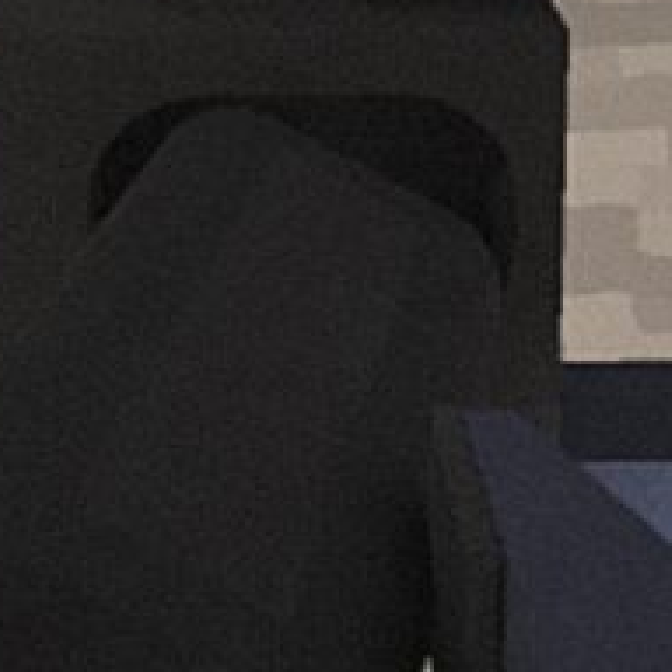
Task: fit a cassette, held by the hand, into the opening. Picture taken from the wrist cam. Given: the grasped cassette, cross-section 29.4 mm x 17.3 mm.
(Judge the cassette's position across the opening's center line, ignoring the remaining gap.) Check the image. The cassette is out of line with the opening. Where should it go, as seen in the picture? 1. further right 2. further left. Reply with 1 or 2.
2

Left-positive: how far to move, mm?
0.8 mm

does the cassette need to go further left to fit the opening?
yes

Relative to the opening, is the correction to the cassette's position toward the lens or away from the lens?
Toward the lens

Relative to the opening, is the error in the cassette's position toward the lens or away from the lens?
Away from the lens

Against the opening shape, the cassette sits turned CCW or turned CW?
CW

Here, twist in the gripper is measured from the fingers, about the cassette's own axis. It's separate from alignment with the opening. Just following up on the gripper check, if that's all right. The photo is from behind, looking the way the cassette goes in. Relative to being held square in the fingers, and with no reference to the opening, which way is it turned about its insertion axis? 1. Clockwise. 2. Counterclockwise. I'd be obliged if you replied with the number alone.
1

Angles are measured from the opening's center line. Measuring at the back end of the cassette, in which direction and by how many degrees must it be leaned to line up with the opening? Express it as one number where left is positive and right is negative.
-13°

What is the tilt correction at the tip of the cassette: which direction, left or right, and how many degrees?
Left, 13°

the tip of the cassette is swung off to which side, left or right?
right

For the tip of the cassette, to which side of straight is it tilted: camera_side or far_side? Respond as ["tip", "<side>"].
["tip", "far_side"]

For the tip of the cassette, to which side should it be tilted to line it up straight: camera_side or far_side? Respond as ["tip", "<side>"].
["tip", "camera_side"]
